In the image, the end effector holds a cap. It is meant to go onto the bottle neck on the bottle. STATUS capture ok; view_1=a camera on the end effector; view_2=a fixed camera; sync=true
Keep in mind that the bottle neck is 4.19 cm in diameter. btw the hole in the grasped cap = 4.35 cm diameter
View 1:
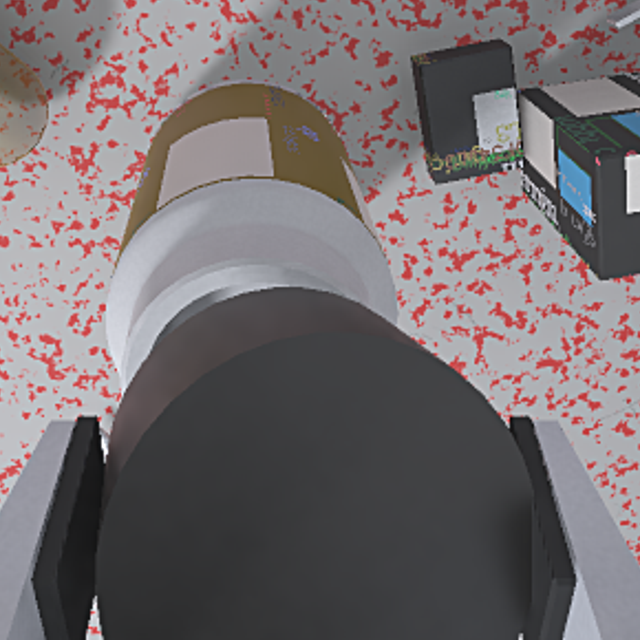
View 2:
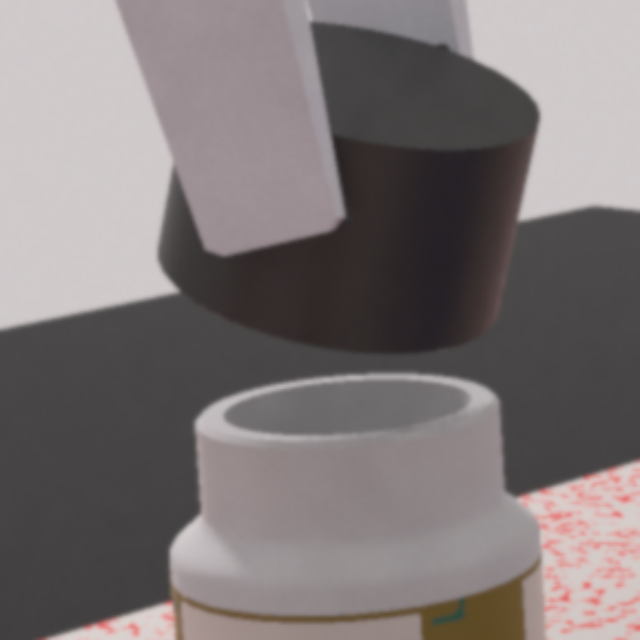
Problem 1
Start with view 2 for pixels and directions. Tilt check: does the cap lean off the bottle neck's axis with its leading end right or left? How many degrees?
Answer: 13.8 deg left
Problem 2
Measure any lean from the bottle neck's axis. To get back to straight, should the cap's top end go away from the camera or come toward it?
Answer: Away
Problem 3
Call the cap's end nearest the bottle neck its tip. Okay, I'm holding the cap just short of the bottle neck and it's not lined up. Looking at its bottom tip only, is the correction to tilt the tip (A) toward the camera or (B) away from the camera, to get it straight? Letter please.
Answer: A
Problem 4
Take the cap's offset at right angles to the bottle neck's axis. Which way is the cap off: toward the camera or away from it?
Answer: Toward the camera, 3 mm.
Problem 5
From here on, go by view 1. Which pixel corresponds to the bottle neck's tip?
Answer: (256, 382)
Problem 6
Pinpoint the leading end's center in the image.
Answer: (282, 460)
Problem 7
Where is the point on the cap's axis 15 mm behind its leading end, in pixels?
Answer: (302, 504)
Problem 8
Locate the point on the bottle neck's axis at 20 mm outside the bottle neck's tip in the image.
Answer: (259, 467)
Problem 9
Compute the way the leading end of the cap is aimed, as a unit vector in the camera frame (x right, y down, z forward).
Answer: [-0.18, 0.01, 0.98]
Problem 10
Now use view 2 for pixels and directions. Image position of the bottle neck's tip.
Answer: (347, 406)
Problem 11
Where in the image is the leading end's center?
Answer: (328, 280)
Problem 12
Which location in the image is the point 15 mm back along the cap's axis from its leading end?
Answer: (349, 178)
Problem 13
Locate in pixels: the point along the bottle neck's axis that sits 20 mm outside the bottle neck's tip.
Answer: (339, 263)
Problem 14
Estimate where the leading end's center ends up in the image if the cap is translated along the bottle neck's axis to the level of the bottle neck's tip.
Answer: (336, 411)
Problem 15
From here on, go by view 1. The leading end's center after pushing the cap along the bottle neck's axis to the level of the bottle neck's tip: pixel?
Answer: (276, 383)
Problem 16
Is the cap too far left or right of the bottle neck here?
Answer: right
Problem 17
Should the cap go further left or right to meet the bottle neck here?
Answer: left
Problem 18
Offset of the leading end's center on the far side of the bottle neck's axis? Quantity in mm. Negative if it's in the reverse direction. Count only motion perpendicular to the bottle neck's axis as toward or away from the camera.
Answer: 1
